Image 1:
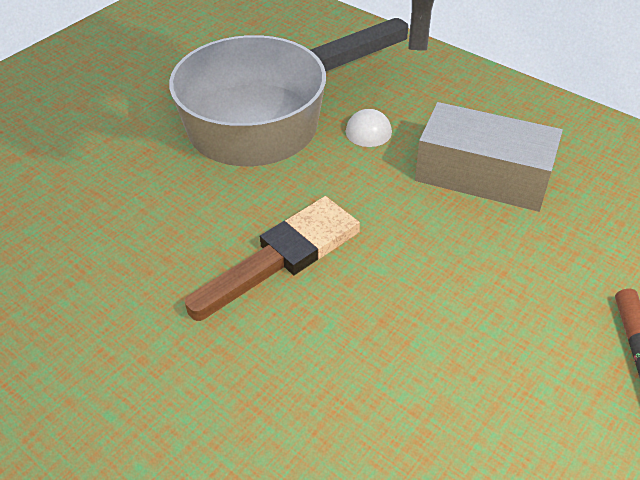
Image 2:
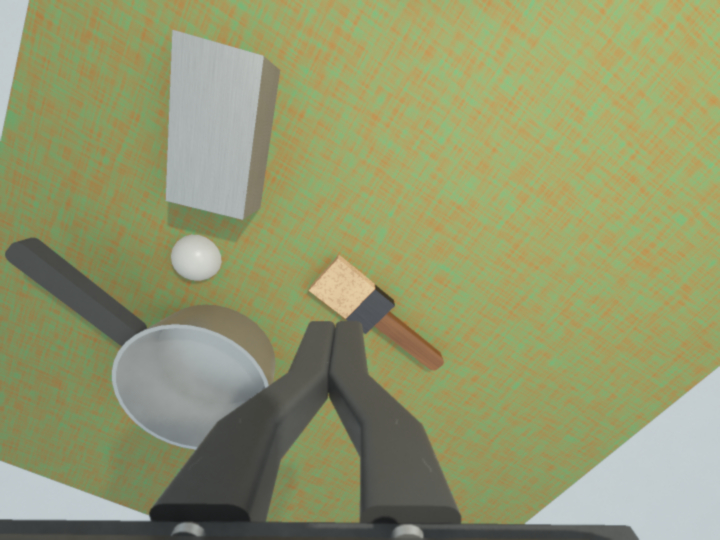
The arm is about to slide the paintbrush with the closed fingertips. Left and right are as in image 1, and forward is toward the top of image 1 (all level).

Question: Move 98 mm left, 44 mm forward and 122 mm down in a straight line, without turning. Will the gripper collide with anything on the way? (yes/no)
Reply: no
